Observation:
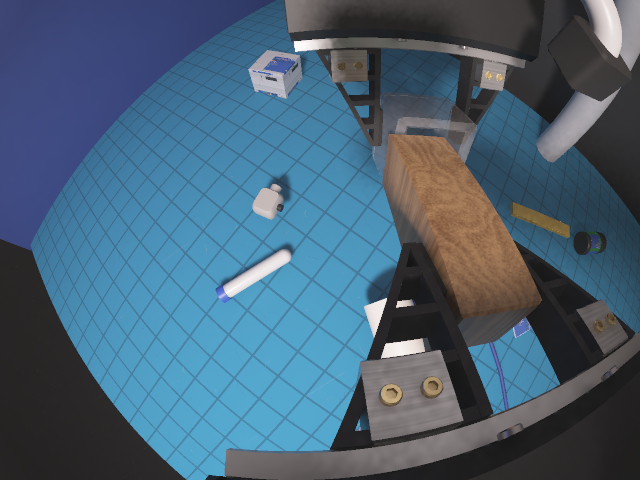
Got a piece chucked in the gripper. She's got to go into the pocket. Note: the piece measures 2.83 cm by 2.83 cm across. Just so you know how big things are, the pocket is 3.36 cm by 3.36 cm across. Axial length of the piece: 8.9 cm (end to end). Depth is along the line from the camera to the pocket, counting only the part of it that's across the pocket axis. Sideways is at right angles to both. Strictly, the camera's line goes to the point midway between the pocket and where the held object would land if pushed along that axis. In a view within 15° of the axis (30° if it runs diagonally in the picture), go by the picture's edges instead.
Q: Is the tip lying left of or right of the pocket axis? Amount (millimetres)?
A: Left, 9.0 mm

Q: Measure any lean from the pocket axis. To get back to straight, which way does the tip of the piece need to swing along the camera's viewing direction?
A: Toward the camera

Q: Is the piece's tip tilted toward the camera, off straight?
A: No.

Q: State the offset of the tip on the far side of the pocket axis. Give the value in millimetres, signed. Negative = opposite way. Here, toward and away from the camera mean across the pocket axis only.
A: -9.9

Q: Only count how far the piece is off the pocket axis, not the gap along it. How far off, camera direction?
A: 9.9 mm too close to the camera.

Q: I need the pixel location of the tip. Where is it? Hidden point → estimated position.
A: [412, 159]

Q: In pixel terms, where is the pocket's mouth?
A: [431, 158]

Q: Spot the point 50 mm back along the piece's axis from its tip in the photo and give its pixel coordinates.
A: [447, 233]

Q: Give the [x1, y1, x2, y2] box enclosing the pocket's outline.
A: [396, 129, 466, 182]

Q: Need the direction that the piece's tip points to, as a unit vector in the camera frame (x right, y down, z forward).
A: [-0.02, -0.75, 0.66]

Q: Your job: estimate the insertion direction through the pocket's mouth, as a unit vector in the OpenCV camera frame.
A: [-0.08, -0.78, 0.63]

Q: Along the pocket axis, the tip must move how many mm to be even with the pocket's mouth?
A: 4.4 mm

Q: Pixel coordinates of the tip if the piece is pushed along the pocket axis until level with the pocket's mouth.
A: [409, 154]
